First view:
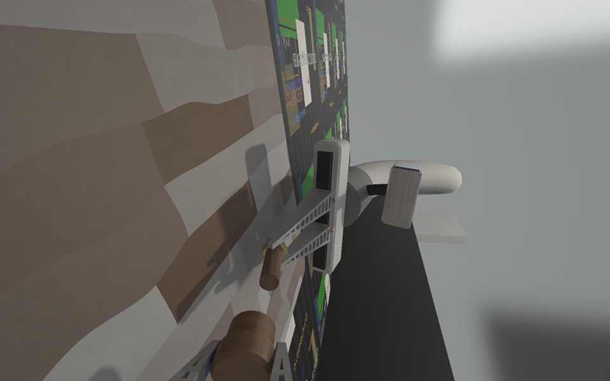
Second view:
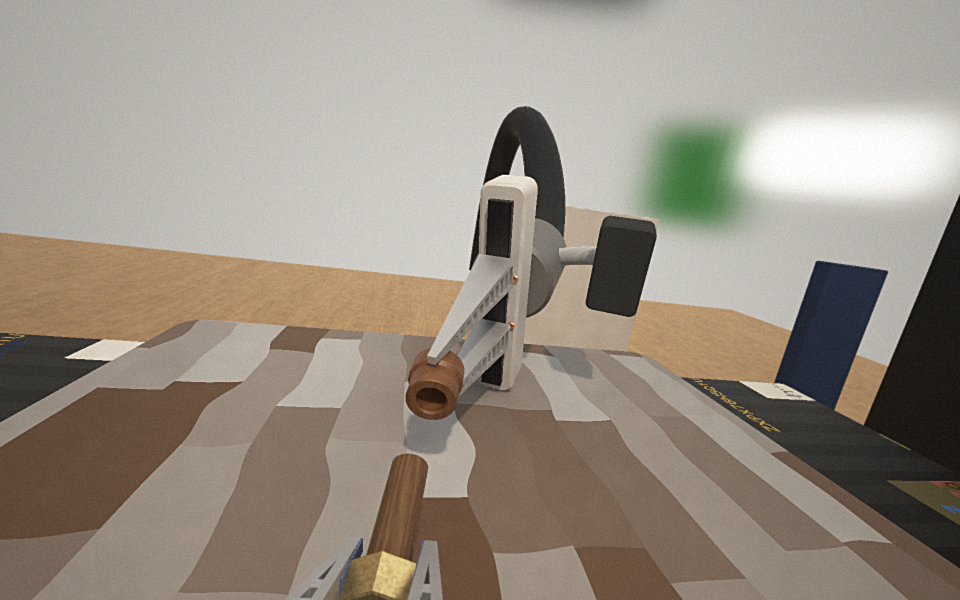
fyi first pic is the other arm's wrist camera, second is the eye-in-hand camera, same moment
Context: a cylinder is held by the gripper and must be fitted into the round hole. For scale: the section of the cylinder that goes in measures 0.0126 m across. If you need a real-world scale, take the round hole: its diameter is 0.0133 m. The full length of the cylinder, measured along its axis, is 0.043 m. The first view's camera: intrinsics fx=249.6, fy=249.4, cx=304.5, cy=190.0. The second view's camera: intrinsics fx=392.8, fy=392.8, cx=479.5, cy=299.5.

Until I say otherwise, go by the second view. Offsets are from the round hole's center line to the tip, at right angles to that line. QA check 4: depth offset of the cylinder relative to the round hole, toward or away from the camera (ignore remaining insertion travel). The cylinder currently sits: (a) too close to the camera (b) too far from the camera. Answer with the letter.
a
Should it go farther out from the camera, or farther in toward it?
Farther out from the camera, 2 mm.
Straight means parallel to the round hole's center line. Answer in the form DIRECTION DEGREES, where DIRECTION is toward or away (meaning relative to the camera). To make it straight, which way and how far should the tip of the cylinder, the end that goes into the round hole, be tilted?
away 2.0
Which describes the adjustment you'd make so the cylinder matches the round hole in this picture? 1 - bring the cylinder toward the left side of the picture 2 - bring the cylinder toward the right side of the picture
2
